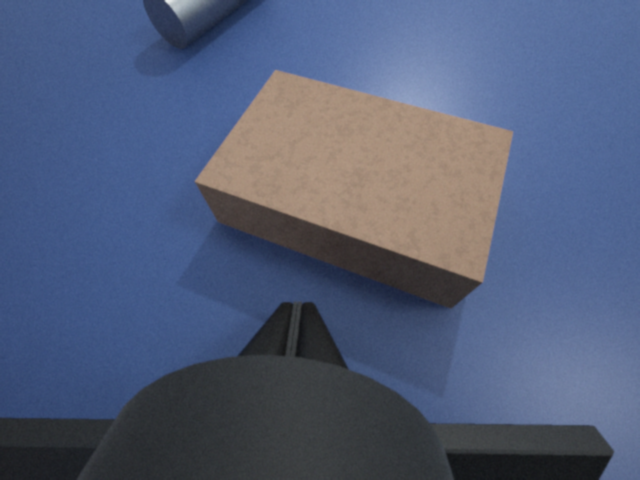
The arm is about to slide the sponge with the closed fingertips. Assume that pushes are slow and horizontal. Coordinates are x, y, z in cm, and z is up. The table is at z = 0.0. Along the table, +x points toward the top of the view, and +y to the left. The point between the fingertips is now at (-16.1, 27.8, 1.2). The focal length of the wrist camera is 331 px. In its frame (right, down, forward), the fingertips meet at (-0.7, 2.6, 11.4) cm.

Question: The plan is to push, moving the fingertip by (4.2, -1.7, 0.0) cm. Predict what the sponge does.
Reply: It slides along with almost no turn.

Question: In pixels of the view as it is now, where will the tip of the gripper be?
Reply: (343, 211)

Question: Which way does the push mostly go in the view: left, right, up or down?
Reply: up

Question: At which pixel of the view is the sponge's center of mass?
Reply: (356, 179)

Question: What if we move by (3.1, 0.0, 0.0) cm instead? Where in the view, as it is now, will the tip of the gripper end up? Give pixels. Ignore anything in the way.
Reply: (300, 236)

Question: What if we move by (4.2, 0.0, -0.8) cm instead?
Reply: (302, 222)

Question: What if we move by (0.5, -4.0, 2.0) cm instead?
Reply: (428, 282)

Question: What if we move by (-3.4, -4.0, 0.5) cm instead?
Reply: (435, 433)
